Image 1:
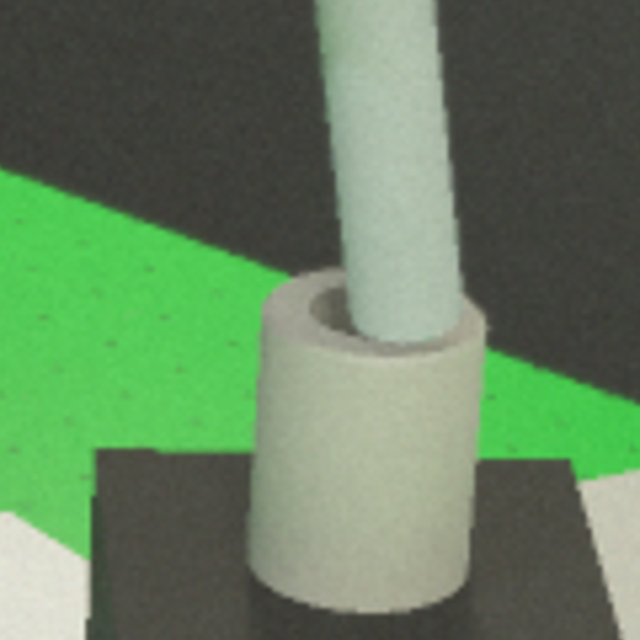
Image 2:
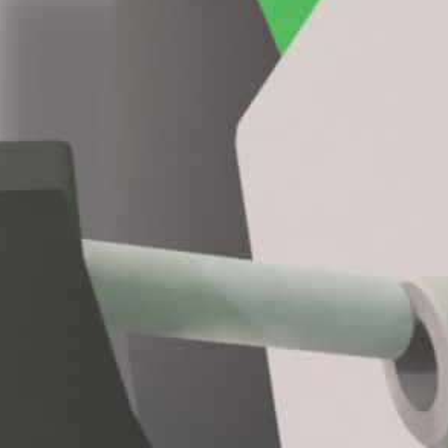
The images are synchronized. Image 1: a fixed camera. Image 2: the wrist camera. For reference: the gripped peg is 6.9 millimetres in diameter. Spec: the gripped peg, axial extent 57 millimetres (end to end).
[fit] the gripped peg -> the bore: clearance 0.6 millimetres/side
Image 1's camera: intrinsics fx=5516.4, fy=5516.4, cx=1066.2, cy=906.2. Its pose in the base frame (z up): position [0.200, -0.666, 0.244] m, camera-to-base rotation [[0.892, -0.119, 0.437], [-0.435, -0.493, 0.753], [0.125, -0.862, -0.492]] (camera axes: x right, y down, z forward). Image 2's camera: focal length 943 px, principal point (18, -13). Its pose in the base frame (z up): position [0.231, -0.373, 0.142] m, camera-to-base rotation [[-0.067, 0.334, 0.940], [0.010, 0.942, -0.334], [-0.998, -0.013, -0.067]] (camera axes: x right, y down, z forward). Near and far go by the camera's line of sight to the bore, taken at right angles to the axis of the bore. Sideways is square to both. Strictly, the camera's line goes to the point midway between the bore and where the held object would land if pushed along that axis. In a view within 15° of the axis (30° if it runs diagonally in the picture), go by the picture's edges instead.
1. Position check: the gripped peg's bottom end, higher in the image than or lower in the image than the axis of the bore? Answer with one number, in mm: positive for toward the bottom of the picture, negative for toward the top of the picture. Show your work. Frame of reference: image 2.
Tip at (395, 319), bore at (414, 360)
Gap along the axis ≈ 0.7 mm
Pushed straight in, it lands at (403, 319)
Its miss has a component of 41.8 px toward the top of the picture
Scale that way ≈ 12.23 px/mm
Offset = 41.8 / 12.23 = 3.4 mm
=> -3.4
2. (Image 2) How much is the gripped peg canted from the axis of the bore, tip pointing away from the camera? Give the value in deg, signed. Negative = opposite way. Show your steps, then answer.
If it were straight, the gripped peg would be seen about 65° from end-on
It's seen about 54° from end-on
Its tail end leans 65 - 54 = 11° nearer to the camera, so its tip points further from the camera
=> 11
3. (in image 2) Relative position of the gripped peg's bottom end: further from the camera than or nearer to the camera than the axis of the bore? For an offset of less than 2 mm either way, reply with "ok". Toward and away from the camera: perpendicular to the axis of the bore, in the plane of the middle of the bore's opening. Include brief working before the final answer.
Image 2: tip at (395, 319), bore at (414, 360)
Image 1: tip at (408, 322), bore at (374, 311)
Let g be the gap along the axis, d the offset away from image 2's camera, and s the offset downward in image 2
s ≈ -3.4 mm
In image 2 it looks 1.0 mm out along the axis: 0.91 g + 0.42 d + 0.01 s = 1.0
In image 1 it looks 2.1 mm across the axis (right is positive): 0.92 d - 0.38 s = 2.1
Solving: g = 0.7 mm, d = 0.9 mm
=> ok
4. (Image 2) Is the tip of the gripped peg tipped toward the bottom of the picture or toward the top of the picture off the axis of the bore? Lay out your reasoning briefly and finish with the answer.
Tip at (395, 319)
20 mm back along its center line: (190, 295)
If it were straight, that would be at (175, 321)
The difference has a component of 24.6 px toward the top of the picture
At about 12.28 px/mm, that's 24.6 / 12.28 = 2.0 mm
Its tail end leans asin(2.0 / 20) = 6° that way, so its tip points toward the bottom of the picture
=> down
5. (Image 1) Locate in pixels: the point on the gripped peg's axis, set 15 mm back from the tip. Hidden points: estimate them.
(386, 114)
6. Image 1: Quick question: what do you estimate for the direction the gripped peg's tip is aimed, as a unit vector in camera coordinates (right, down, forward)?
[0.01, 0.76, 0.64]
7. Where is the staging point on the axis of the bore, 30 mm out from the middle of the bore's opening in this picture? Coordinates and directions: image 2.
(73, 365)
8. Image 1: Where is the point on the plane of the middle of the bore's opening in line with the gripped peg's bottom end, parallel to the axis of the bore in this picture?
(407, 333)
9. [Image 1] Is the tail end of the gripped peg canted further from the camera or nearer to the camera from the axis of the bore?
nearer
